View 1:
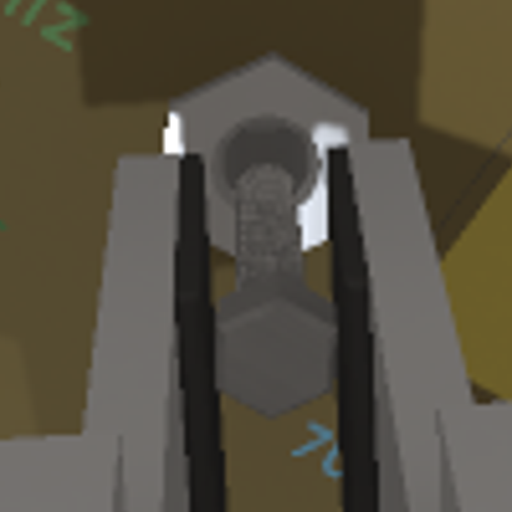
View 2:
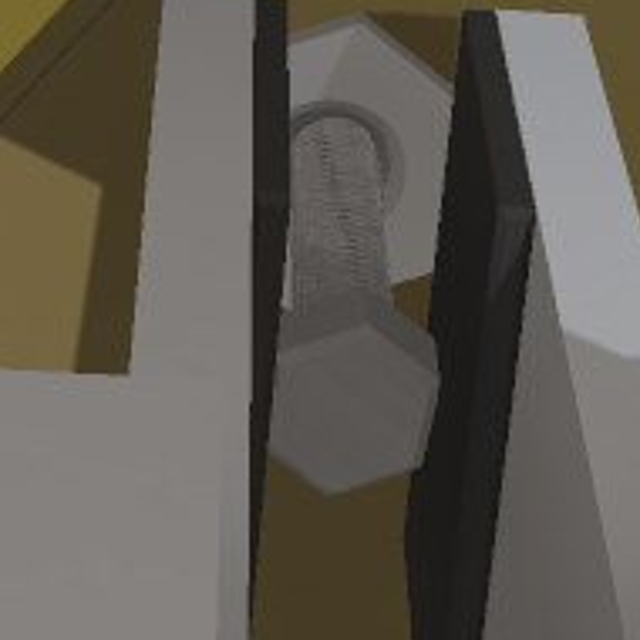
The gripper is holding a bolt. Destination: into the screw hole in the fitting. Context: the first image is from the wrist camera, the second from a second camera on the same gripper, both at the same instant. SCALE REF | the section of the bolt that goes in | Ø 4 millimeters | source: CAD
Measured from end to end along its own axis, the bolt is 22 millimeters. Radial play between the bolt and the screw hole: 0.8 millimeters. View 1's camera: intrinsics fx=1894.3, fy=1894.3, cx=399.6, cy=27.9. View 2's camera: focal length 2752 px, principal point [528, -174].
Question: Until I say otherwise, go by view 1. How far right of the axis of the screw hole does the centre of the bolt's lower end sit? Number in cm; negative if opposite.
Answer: -0.01

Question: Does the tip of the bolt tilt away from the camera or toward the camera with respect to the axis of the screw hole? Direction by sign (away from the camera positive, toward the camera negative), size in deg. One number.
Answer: 0

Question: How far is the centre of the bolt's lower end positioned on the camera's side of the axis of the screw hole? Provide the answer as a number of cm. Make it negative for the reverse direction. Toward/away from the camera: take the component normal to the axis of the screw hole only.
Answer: -0.13

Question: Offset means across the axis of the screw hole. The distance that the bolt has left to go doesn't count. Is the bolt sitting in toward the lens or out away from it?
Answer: out
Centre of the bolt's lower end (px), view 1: [265, 192]
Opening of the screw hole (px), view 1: [266, 167]
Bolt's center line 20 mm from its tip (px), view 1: [274, 348]
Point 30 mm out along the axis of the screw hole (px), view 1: [281, 414]
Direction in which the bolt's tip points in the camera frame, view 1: [-0.09, -0.33, 0.94]
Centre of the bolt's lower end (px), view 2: [333, 157]
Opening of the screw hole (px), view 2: [327, 172]
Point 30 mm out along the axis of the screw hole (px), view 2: [347, 563]
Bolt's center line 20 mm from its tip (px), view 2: [346, 394]
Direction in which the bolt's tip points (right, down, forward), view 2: [-0.09, -0.32, 0.94]
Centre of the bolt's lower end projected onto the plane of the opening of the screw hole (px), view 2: [333, 146]
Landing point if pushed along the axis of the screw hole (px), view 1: [265, 185]
